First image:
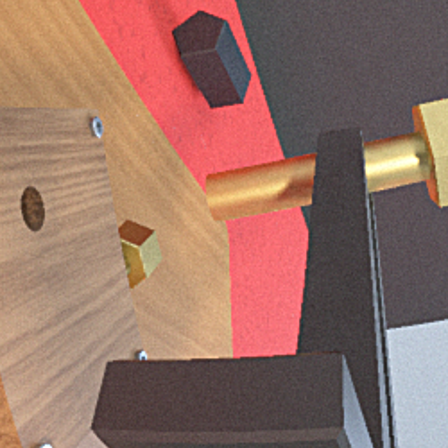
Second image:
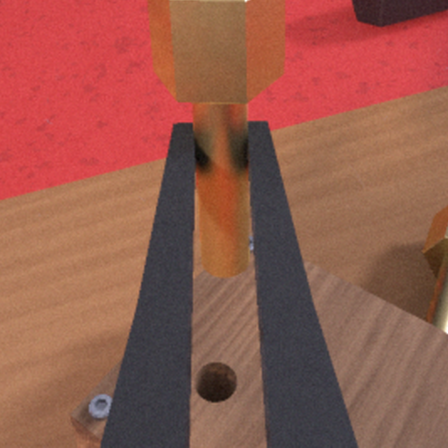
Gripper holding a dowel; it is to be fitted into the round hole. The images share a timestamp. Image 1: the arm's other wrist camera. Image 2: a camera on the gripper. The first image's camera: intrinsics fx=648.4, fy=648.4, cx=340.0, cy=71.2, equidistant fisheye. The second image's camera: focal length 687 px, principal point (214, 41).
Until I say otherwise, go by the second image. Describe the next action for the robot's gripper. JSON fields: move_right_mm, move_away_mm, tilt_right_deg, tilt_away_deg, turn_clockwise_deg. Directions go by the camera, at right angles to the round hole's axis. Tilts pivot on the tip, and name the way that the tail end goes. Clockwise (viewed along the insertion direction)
{"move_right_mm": -3.4, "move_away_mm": 0.1, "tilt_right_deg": 0, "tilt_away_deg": -4, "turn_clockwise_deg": 0}
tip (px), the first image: (212, 198)
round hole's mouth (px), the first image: (33, 208)
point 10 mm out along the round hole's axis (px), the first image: (69, 204)
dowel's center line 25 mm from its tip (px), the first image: (324, 176)
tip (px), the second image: (225, 259)
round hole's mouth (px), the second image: (215, 381)
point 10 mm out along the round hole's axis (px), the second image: (214, 357)
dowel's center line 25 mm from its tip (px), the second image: (221, 167)
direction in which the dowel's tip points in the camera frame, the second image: [0.04, 0.89, 0.45]
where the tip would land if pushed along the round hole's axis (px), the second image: (229, 381)
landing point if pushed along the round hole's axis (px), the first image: (39, 219)
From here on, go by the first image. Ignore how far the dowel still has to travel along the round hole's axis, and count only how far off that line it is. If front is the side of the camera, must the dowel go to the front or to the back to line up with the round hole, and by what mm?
To the front, 2.3 mm.
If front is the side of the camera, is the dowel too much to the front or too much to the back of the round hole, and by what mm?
Too much to the back, 2.3 mm.
